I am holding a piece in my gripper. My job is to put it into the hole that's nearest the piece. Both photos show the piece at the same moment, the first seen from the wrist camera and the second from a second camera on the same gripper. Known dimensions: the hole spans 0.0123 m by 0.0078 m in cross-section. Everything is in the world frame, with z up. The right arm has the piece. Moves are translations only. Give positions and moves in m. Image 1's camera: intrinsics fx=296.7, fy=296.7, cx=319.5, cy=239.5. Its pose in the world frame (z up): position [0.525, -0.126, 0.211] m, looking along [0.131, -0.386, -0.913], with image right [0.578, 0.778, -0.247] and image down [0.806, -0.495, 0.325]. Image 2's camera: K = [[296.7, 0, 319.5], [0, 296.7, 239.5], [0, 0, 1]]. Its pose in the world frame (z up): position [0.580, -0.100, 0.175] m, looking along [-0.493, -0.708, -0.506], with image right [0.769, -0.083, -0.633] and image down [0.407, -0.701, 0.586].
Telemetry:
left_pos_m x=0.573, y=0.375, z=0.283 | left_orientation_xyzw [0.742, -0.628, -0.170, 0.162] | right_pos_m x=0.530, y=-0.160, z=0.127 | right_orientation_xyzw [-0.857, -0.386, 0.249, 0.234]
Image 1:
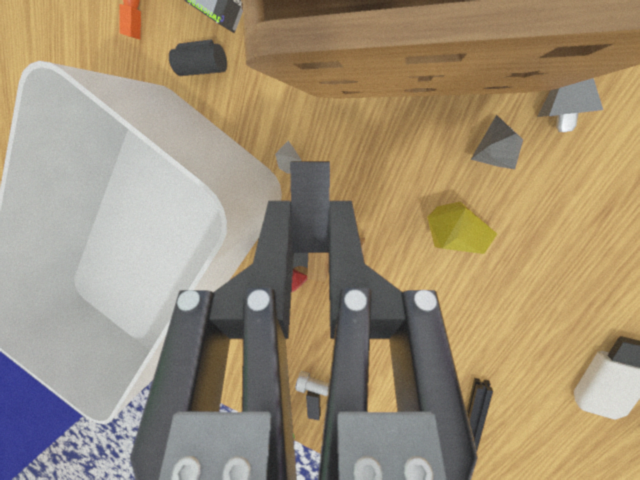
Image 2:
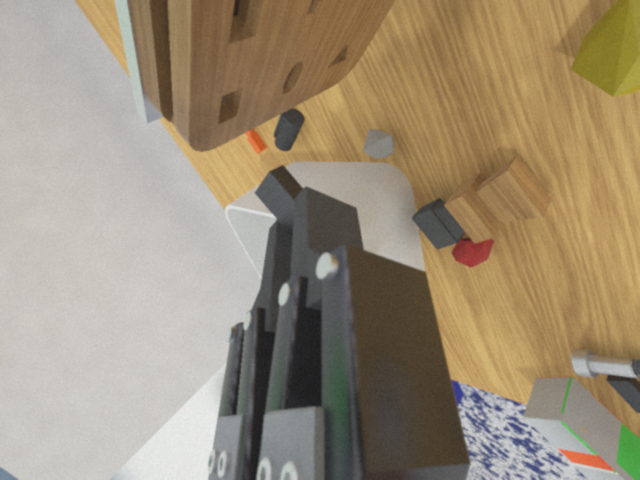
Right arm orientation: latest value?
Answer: [-0.857, -0.386, 0.249, 0.234]
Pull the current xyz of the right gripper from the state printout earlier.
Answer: x=0.530, y=-0.160, z=0.127
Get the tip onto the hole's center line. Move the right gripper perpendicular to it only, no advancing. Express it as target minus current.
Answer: x=0.000, y=0.001, z=-0.006
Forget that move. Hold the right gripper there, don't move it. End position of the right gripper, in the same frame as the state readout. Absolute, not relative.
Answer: x=0.530, y=-0.160, z=0.127
